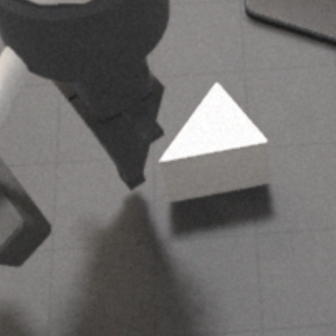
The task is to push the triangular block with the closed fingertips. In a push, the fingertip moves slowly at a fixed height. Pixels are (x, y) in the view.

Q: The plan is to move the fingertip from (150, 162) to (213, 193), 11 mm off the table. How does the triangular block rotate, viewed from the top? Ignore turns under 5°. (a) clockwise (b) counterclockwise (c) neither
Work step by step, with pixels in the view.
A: In the view, it goes mostly right.
The center of mass is at (217, 149). Projected to the push's height, it's at (219, 160).
The push's line passes below the center of mass.
Pushing right, below the center of mass, turns it counterclockwise.
Answer: b
